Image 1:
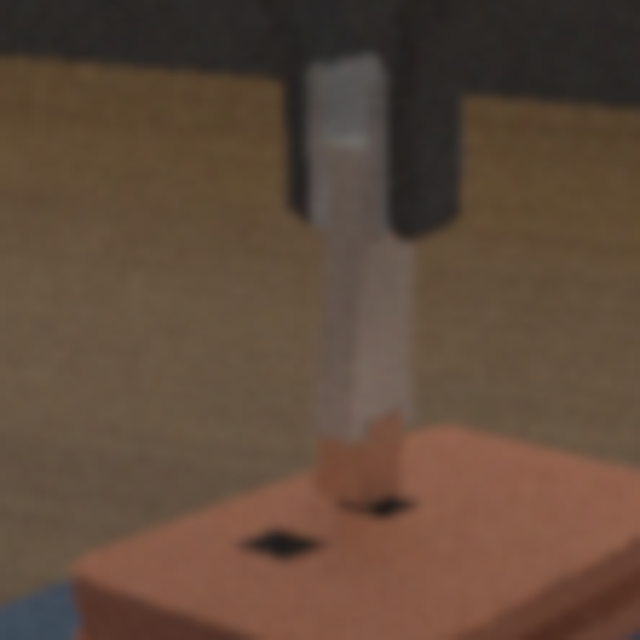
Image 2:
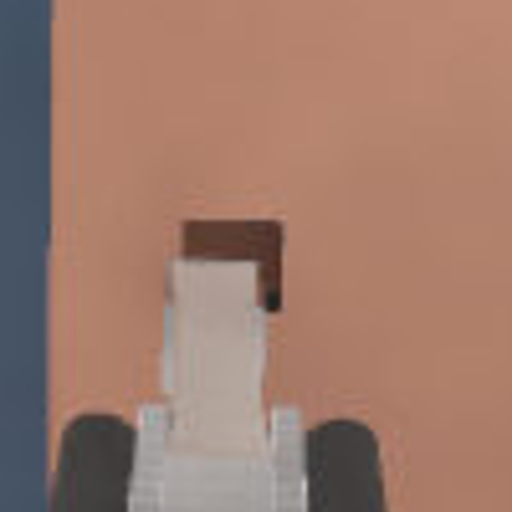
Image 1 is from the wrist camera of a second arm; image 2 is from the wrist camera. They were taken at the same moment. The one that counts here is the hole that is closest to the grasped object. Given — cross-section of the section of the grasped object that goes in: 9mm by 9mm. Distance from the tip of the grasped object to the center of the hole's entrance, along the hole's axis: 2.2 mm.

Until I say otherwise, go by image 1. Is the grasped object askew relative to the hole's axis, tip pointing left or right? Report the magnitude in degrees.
Left, 1 deg
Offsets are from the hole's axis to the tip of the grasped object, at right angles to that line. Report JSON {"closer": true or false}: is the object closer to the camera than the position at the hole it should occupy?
{"closer": true}
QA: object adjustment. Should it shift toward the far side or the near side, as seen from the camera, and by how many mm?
Far side, 1.3 mm
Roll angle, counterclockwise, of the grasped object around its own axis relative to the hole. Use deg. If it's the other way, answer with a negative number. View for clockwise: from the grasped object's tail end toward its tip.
0
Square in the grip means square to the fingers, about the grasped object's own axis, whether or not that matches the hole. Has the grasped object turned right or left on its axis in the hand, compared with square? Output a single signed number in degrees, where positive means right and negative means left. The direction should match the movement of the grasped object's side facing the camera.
0
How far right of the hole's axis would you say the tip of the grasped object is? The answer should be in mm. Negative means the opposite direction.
-3.2
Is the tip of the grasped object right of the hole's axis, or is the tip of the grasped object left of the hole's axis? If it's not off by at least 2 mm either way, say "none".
Left
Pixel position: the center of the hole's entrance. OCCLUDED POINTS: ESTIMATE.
(378, 504)
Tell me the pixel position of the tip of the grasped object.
(357, 492)
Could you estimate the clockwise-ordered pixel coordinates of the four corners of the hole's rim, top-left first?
(333, 505), (371, 489), (422, 503), (384, 519)
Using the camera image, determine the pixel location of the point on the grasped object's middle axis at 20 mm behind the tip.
(364, 363)
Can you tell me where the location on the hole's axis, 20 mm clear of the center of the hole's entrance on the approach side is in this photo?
(382, 376)
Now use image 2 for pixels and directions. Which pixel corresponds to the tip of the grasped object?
(211, 300)
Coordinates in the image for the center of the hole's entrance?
(231, 266)
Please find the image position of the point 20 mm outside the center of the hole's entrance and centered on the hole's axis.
(230, 342)
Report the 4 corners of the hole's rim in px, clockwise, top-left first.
(183, 220), (282, 222), (279, 312), (181, 309)
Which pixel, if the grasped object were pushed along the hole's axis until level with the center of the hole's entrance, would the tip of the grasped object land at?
(212, 293)
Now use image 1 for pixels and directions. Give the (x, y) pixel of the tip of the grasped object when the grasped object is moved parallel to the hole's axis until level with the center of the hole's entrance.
(356, 506)
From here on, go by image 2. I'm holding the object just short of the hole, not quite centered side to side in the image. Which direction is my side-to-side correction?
Rightward.
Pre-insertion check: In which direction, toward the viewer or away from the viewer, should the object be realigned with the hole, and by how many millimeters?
Toward the viewer, 2.9 mm
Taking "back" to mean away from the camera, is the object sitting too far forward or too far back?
too far back
